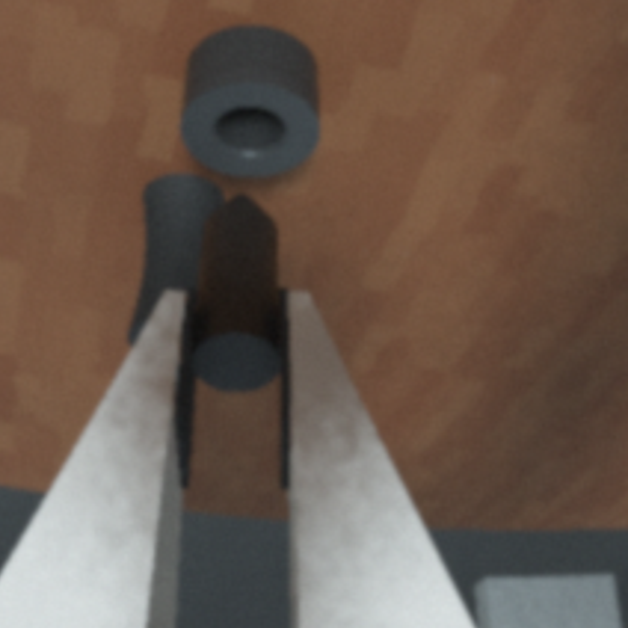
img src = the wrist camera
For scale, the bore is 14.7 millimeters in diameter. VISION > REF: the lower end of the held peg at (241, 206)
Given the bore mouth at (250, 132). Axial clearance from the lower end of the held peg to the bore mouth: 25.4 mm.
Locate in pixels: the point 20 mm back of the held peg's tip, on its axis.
(239, 273)

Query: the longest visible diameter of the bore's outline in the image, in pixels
68

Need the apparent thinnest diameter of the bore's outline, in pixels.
45

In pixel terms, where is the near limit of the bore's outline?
(250, 109)

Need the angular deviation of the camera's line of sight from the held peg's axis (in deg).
38

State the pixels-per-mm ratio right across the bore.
4.6

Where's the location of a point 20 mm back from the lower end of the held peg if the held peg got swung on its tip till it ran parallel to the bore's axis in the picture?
(238, 292)

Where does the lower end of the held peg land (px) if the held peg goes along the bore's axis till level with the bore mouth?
(244, 111)

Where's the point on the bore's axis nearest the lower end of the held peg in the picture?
(247, 226)

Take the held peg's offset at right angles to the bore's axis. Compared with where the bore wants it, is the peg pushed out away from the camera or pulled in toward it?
Pulled in

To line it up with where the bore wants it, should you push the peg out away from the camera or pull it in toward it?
Push out

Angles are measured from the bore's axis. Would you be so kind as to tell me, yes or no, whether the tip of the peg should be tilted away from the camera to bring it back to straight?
No

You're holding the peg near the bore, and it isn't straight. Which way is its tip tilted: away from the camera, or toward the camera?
away

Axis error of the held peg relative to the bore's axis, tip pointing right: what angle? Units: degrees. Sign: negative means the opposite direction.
0

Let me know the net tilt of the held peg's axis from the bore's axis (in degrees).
15
